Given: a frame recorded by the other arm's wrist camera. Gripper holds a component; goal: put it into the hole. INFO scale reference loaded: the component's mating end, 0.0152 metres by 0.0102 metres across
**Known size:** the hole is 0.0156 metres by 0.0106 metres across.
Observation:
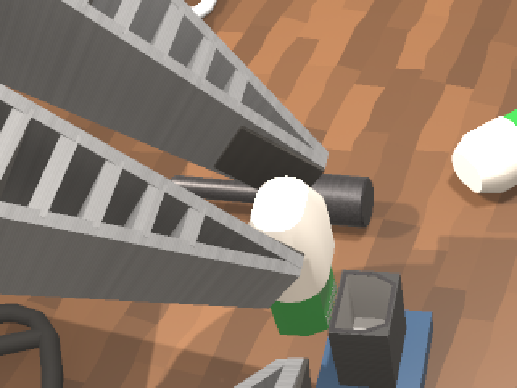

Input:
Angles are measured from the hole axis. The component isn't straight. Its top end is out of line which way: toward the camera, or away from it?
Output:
toward

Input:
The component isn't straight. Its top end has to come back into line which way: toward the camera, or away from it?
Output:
away

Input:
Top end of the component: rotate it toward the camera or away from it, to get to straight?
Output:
Away

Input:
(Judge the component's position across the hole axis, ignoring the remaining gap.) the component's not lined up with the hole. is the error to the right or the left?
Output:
to the left

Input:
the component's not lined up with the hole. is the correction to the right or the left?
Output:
to the right

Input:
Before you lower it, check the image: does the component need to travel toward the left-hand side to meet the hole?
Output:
No
